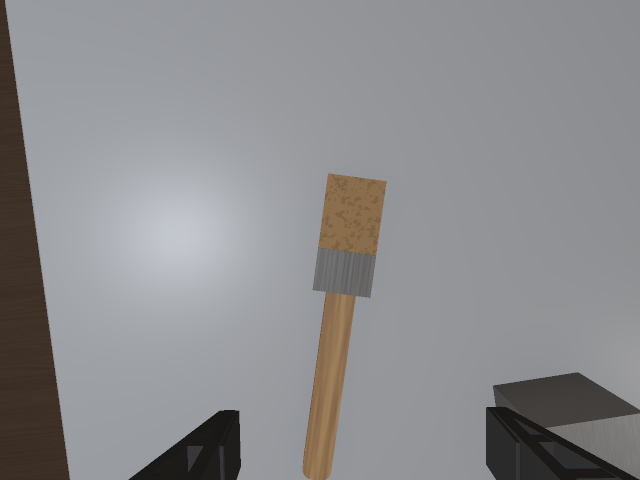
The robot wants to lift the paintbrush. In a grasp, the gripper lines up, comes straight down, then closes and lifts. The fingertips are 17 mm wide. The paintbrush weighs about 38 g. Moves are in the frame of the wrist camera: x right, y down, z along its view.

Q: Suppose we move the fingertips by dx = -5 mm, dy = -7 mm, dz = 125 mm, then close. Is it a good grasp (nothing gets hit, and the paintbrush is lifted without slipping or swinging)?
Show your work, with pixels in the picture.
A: Open fingertips: (272, 324) and (391, 322)
Their height above the table: 24 mm
Way in: clear.
Between the pads: nothing. They close 12 mm short of it.
Answer: No

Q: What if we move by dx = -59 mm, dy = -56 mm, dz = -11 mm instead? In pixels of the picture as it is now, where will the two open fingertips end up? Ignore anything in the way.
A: (3, 239) and (271, 235)

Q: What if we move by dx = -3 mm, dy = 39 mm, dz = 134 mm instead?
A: (277, 397) and (392, 396)

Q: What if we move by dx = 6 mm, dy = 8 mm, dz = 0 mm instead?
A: (260, 467) and (505, 464)
